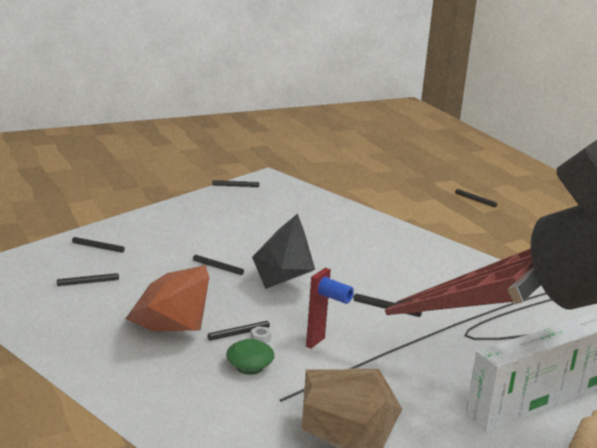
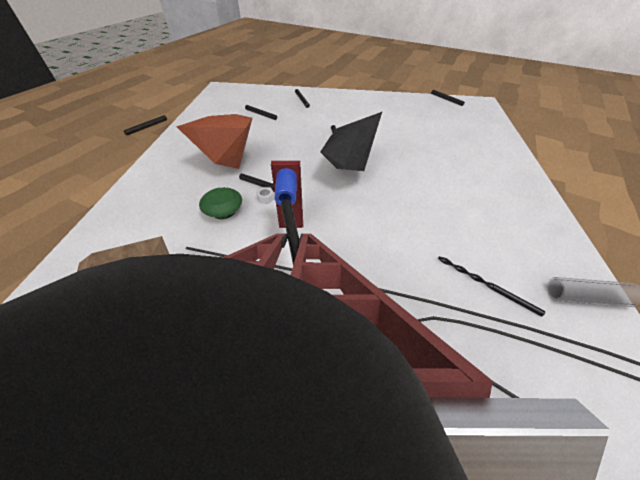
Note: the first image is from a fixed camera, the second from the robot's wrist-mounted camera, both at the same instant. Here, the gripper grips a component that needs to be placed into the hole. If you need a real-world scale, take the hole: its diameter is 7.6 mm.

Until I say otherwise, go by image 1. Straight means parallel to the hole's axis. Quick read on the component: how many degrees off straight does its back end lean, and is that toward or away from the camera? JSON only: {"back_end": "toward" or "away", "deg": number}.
{"back_end": "away", "deg": 8}

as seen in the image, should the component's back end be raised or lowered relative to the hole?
it should be lowered.

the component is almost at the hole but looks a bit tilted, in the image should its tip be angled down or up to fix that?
its tip should be angled up.
